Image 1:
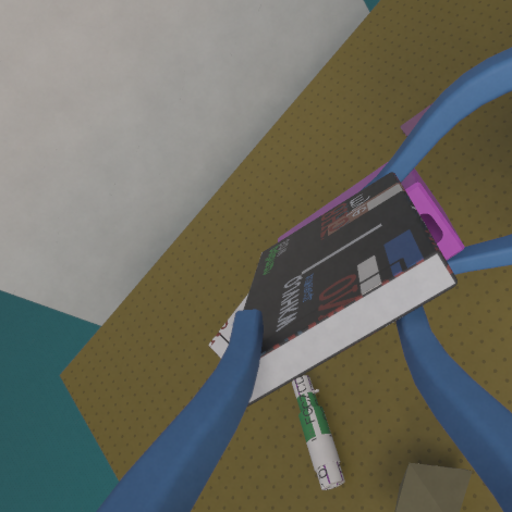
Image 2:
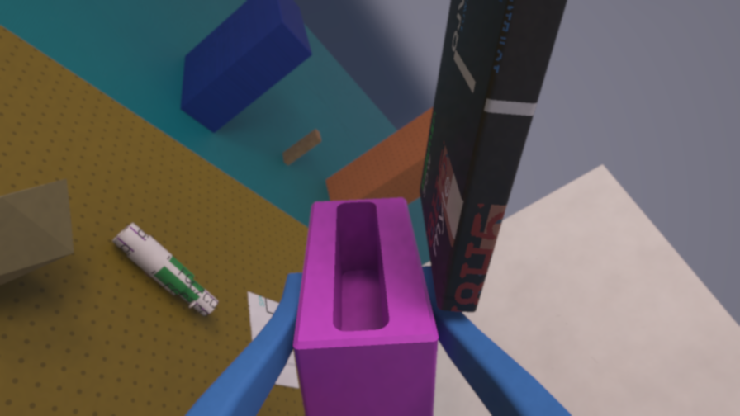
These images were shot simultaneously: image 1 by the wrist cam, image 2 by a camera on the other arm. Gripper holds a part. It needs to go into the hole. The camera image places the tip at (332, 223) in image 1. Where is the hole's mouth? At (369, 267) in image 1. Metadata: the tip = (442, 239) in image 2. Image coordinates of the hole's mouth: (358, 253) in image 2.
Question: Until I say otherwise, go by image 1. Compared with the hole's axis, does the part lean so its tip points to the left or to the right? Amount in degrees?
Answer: 1° right
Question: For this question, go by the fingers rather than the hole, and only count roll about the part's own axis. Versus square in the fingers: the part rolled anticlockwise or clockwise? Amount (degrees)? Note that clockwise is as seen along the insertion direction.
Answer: 30° anticlockwise
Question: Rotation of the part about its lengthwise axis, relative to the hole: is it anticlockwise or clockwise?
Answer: Clockwise
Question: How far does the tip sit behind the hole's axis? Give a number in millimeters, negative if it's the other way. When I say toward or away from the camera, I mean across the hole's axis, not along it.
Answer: -28.5
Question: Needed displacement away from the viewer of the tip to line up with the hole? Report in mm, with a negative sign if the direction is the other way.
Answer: +28.5
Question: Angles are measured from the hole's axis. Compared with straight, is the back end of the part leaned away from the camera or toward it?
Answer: Toward the camera
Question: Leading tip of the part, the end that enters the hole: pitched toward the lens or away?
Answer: Away
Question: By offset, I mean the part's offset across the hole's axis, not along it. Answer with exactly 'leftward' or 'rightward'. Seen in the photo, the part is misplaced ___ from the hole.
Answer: leftward
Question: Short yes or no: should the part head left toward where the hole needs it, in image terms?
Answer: No
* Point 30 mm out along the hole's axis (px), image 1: (375, 298)
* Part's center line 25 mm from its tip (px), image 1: (332, 239)
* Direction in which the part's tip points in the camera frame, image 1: [-0.02, -0.30, 0.95]
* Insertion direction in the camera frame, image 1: [-0.05, -0.41, 0.91]
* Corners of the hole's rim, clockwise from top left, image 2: (336, 203), (375, 201), (390, 329), (332, 332)
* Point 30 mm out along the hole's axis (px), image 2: (354, 182)
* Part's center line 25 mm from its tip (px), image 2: (455, 181)
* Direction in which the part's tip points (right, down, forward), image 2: [-0.08, 0.84, 0.54]
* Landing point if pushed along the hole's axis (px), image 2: (442, 249)
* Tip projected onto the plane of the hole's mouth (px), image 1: (332, 219)
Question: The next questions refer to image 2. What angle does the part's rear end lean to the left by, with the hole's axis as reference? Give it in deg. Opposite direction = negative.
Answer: -7
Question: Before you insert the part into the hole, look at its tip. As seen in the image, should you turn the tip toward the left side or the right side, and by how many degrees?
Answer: The right side, 7 degrees
